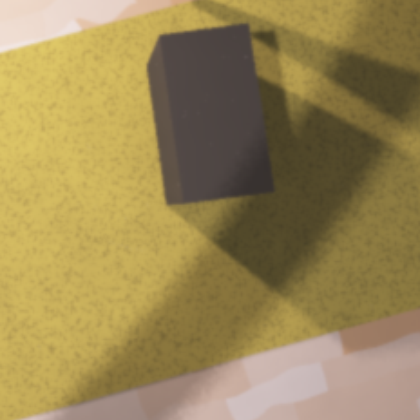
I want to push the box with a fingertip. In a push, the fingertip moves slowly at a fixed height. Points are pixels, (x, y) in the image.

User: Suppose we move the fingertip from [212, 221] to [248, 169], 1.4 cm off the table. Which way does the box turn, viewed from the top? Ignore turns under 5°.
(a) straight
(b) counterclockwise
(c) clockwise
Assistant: b
